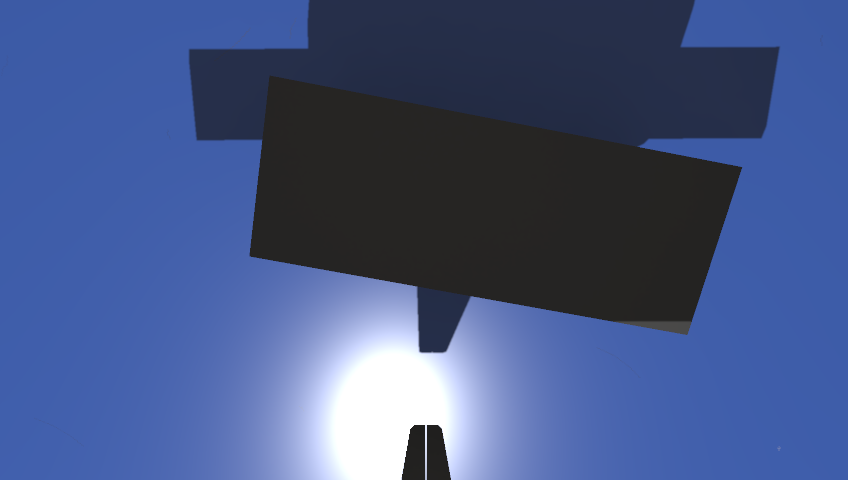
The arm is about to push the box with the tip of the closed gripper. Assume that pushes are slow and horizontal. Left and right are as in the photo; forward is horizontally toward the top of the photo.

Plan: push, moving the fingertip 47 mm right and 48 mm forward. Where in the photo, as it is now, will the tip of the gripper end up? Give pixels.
(652, 225)

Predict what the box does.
It slides, and turns counterclockwise by about 20° (seen from above).

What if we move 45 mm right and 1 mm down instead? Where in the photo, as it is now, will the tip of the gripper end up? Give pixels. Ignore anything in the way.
(622, 430)

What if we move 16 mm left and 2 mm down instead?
(355, 425)
